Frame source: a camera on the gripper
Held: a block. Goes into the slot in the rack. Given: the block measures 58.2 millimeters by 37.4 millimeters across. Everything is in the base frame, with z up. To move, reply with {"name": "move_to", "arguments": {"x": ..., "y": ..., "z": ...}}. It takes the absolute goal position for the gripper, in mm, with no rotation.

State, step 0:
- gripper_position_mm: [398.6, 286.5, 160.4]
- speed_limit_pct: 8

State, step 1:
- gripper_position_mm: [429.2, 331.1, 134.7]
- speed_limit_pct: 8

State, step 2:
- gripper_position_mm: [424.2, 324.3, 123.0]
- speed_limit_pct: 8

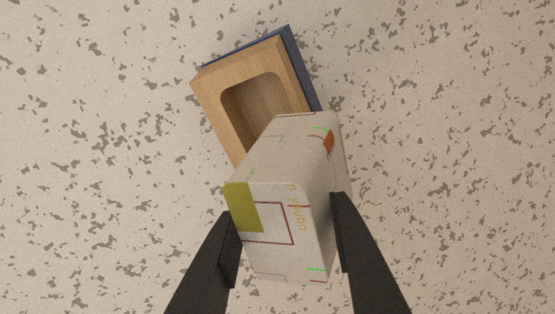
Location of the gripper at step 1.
[429.2, 331.1, 134.7]
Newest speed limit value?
8%
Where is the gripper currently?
[424.2, 324.3, 123.0]
